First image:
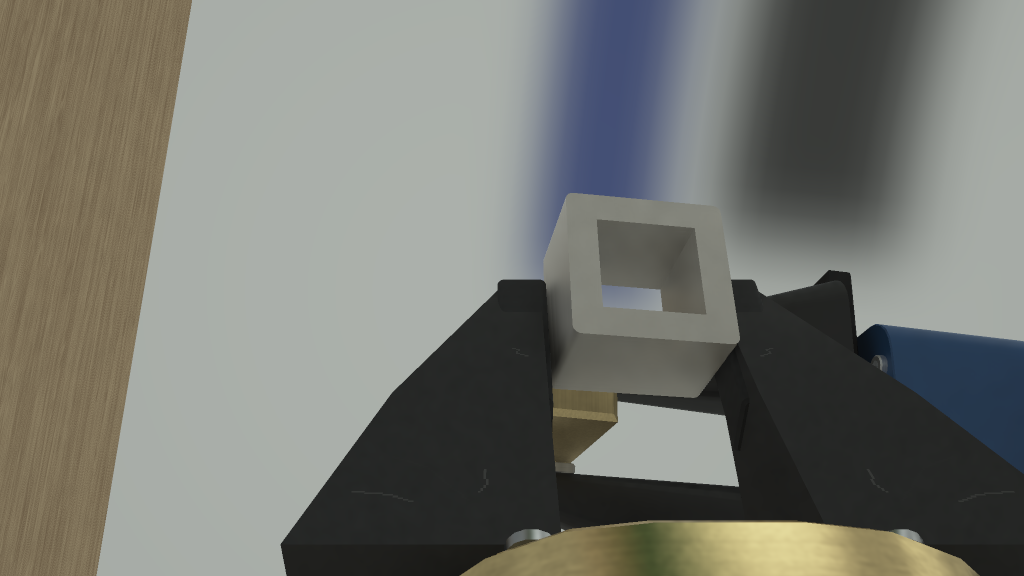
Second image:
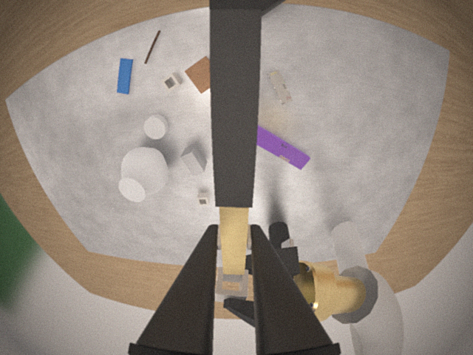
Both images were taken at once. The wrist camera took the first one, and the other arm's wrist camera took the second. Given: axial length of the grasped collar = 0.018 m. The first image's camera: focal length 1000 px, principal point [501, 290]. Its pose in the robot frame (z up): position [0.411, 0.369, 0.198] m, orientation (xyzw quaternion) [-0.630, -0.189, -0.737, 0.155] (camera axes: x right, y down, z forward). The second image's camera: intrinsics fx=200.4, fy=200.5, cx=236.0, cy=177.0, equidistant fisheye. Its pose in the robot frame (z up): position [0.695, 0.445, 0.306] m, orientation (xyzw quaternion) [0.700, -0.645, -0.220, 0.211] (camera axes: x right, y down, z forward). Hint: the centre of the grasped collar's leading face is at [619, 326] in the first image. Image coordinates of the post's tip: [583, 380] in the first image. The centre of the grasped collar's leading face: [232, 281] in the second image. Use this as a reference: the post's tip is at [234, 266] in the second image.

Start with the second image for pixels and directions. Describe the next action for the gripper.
Tilt the grasped collar's back end 7.1 deg right and 4.6 deg to the near side, pivoting on its leading end. Shift the grasped collar 1.1 mm right and 1.3 mm to the near side. Then push it straight on.
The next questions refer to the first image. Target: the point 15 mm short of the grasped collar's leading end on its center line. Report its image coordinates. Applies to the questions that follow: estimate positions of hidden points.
[645, 275]
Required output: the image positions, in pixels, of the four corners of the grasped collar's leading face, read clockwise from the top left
[542, 257], [683, 268], [700, 399], [547, 389]
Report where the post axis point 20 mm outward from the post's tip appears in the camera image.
[620, 340]
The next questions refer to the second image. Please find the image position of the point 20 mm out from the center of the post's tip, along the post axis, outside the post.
[234, 281]
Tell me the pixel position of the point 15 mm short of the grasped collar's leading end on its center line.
[230, 288]
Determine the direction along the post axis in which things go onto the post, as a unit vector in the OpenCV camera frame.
[0.01, -0.86, -0.52]
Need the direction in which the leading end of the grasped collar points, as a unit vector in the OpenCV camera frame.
[0.14, -0.81, -0.58]
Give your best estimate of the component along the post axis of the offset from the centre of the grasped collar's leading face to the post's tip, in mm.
23.1 mm
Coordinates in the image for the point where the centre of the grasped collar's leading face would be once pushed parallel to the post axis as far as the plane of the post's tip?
[232, 265]
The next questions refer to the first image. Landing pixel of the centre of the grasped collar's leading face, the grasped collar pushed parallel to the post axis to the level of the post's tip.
[576, 373]
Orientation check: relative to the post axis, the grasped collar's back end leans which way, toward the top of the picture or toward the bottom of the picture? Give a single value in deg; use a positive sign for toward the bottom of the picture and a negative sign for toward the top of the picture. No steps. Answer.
-7.4
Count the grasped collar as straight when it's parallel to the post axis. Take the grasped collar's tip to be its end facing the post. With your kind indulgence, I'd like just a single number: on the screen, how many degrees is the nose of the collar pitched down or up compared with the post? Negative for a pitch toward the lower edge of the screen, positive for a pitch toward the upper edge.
-7.4°
